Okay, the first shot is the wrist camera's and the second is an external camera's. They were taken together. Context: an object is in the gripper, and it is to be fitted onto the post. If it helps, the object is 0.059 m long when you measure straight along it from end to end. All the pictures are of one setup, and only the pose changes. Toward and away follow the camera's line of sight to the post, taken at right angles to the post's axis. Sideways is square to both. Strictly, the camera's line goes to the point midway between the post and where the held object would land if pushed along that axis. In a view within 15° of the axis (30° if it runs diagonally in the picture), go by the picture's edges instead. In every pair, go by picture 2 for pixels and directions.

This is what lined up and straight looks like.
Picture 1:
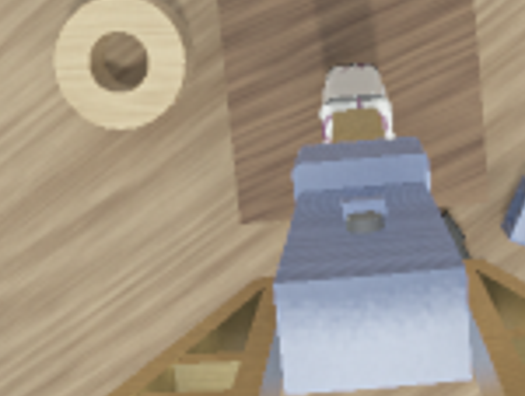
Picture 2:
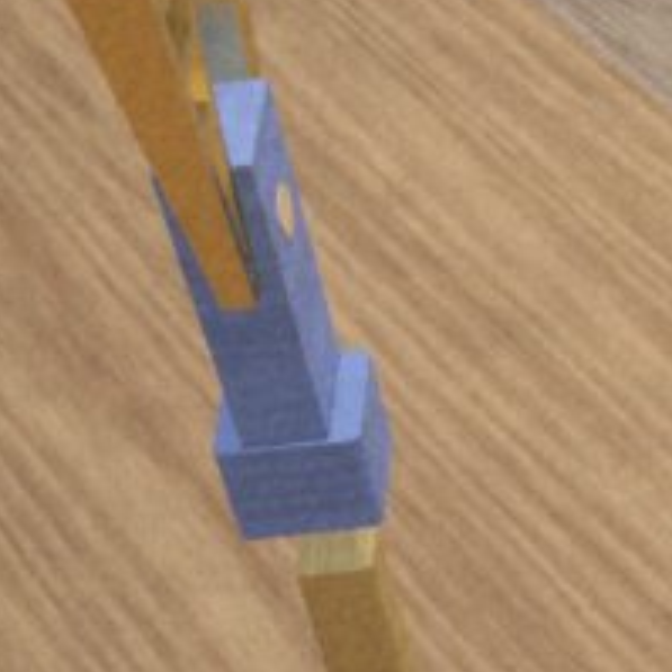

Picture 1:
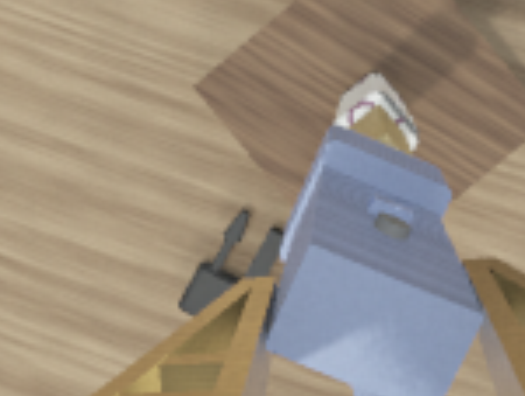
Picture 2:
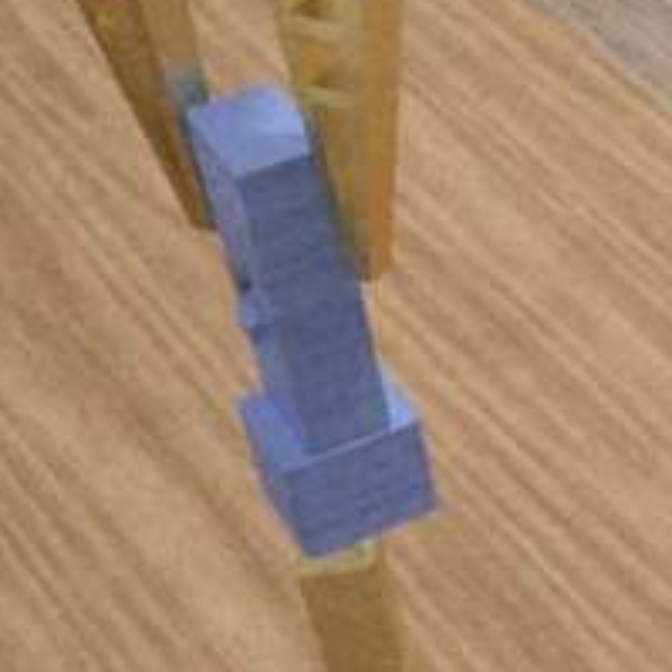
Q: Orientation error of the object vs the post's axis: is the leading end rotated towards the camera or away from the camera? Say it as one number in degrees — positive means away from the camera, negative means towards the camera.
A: -2

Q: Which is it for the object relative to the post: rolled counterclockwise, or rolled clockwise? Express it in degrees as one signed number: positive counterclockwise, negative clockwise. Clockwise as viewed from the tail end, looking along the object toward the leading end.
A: +27

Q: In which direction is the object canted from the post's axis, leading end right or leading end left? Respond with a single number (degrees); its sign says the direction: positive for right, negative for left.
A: -1

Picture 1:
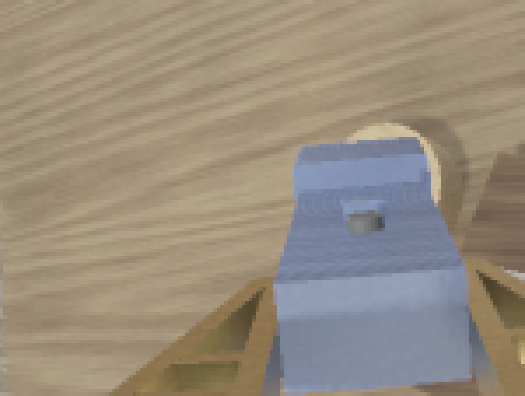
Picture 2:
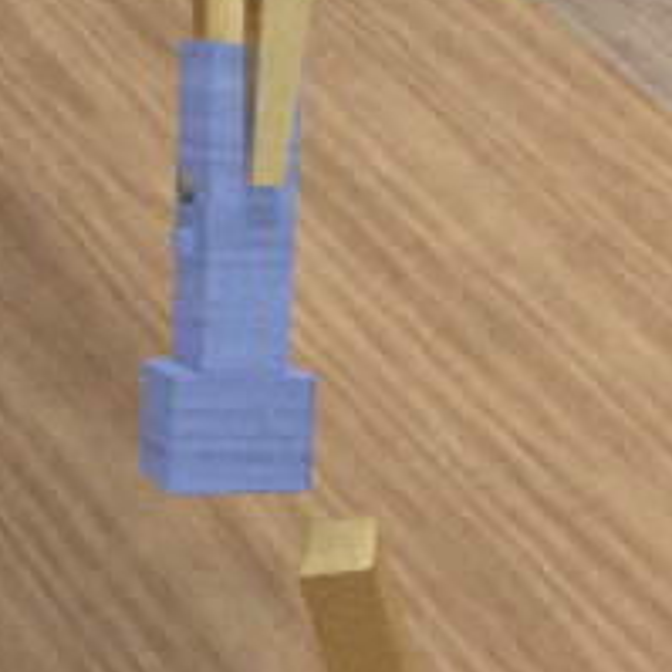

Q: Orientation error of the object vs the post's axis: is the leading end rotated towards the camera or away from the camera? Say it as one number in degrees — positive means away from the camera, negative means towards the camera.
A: -29

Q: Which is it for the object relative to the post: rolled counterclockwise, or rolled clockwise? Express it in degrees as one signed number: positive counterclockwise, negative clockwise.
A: +24

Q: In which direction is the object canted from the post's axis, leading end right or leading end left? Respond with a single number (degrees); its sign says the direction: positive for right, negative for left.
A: -19

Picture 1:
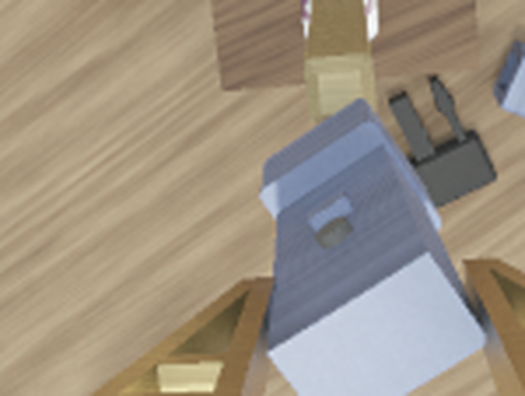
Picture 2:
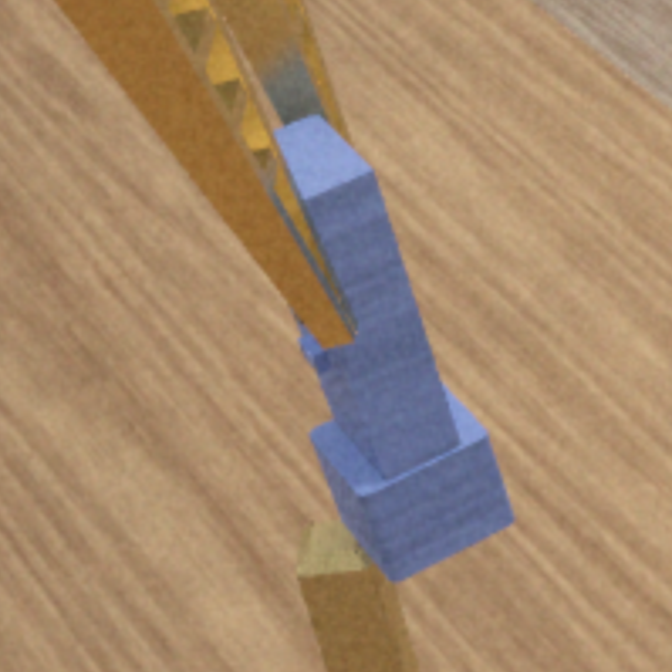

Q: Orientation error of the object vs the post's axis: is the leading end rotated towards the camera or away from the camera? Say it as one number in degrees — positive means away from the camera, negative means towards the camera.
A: -4

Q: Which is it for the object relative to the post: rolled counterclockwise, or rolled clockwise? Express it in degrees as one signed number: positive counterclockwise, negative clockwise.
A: +29

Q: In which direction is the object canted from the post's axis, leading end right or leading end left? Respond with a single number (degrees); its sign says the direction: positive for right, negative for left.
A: +3

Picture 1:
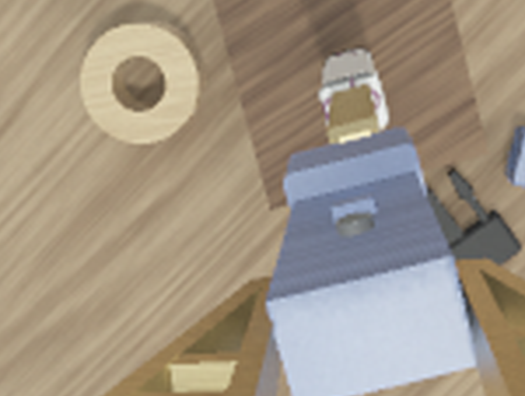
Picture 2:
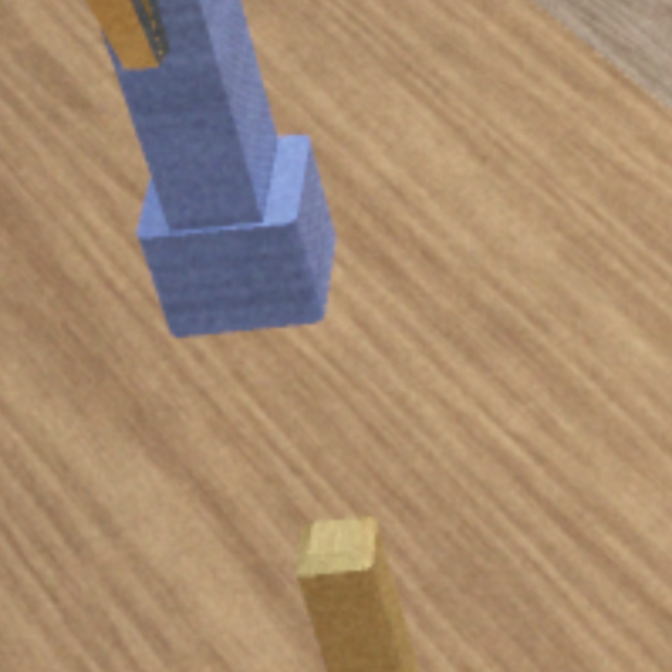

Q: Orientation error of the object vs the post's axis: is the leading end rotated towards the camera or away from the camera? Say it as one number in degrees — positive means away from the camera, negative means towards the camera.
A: 0

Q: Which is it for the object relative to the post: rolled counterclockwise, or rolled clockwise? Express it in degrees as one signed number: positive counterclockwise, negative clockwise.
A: 0

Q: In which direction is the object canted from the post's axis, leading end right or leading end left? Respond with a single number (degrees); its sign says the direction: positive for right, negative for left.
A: 0

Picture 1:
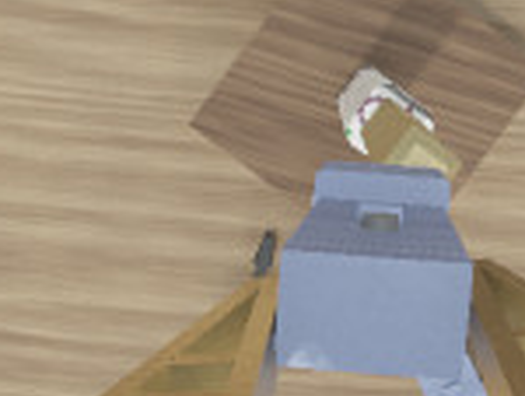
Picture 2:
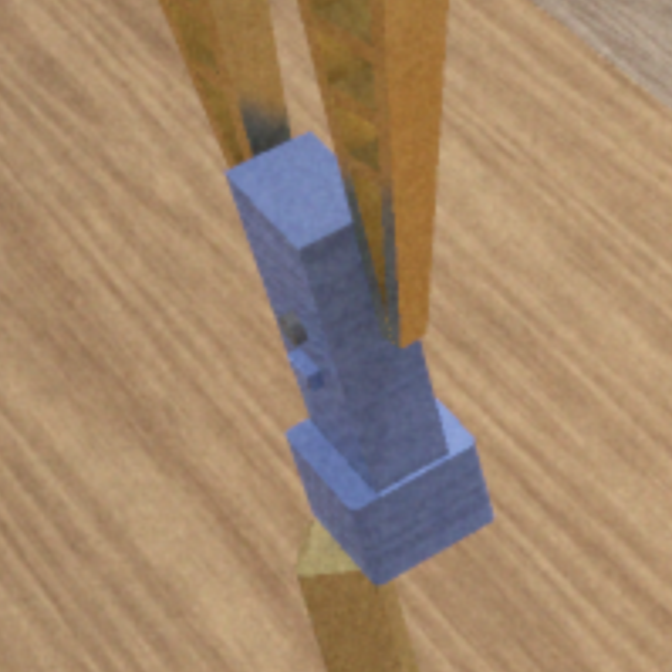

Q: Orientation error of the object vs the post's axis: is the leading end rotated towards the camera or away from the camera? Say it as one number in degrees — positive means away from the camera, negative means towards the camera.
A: +5

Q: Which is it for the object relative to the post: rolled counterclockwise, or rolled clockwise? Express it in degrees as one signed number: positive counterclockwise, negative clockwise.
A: +33

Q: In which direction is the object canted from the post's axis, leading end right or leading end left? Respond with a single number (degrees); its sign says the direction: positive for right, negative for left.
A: +1
